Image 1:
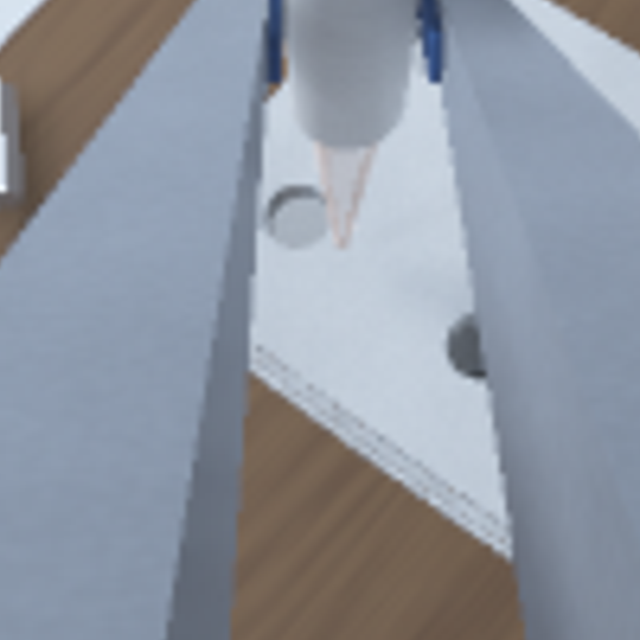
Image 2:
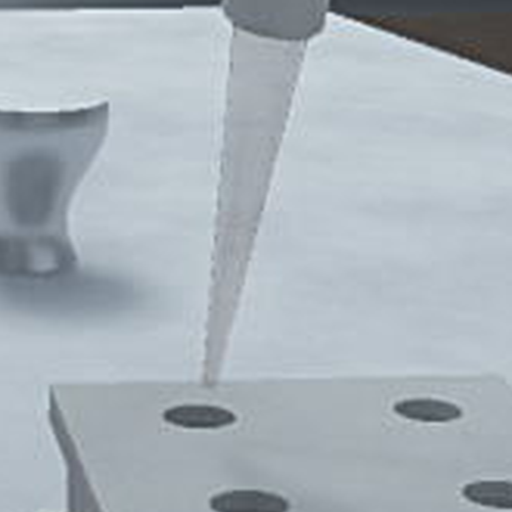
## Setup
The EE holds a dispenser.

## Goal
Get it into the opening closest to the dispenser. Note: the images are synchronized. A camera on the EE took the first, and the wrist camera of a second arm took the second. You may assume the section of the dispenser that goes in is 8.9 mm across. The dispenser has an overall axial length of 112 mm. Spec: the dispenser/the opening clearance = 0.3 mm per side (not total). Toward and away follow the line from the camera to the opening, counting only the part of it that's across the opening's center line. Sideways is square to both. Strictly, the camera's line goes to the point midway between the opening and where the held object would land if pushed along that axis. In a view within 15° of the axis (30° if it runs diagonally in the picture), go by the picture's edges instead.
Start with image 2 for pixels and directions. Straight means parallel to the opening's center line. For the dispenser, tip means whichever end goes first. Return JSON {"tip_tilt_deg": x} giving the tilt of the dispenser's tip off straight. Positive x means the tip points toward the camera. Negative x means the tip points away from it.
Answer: {"tip_tilt_deg": -6}
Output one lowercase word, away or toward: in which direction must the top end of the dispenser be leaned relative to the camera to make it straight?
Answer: away
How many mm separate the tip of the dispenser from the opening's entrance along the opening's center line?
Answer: 7.6 mm
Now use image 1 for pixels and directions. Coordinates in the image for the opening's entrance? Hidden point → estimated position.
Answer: (297, 216)
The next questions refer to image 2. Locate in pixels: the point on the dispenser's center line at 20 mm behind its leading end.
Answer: (234, 237)
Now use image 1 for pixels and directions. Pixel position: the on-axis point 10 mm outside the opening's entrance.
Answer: (285, 191)
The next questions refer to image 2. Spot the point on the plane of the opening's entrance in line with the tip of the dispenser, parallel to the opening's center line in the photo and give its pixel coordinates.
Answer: (206, 442)
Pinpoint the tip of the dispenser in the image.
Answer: (208, 385)
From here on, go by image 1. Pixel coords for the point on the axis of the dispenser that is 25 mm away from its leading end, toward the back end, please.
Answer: (344, 175)
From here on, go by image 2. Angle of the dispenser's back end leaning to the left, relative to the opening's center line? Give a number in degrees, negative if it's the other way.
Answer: -7
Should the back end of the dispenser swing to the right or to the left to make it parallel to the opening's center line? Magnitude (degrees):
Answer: left, 7°
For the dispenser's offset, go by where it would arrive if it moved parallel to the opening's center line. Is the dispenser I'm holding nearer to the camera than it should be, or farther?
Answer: It's nearer than it should be.
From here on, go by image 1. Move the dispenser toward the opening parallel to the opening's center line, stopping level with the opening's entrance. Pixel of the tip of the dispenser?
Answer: (349, 261)
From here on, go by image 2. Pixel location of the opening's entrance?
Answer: (198, 416)
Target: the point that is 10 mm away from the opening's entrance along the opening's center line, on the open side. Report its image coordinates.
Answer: (201, 343)
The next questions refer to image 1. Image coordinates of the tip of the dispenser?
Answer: (341, 244)
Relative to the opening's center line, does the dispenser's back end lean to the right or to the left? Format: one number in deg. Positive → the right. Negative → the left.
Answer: 8
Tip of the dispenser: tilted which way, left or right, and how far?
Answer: 8° to the left
